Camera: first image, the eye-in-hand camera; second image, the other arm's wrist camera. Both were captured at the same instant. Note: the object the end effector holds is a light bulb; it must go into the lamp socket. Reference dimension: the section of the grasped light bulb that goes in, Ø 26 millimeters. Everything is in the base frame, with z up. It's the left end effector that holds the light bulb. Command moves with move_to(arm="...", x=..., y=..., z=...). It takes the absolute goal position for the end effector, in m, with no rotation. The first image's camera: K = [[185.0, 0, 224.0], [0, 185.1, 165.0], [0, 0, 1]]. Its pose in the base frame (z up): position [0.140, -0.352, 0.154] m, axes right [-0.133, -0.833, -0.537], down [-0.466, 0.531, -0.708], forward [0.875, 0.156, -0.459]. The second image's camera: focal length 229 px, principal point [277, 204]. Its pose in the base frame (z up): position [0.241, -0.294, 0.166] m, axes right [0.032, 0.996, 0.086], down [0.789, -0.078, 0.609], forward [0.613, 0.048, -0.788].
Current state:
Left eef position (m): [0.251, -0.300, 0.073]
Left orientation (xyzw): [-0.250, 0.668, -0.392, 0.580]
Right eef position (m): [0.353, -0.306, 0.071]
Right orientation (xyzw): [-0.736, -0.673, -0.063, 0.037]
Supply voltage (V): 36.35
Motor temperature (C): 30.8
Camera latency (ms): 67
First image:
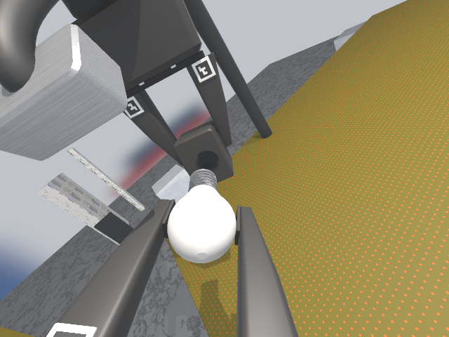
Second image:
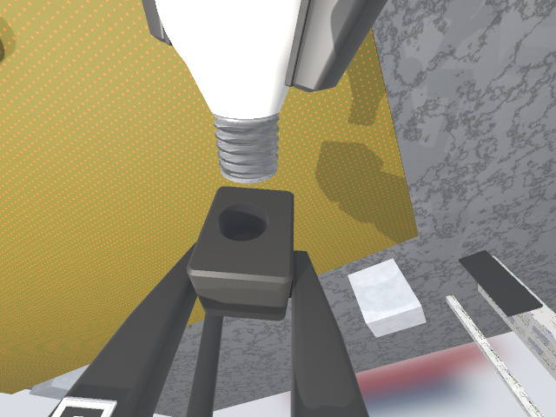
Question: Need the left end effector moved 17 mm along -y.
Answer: move_to(arm="left", x=0.251, y=-0.317, z=0.073)
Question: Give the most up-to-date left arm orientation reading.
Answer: [-0.250, 0.668, -0.392, 0.580]
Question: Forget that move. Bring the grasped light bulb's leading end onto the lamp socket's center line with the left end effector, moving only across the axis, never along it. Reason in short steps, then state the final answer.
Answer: Now at [0.251, -0.300, 0.073]
Move by [0.000, -0.004, 0.003]
x: 0.251 + 0.000 = 0.251
y: -0.300 - 0.004 = -0.304
z: 0.073 + 0.003 = 0.076
=> move_to(arm="left", x=0.251, y=-0.304, z=0.076)
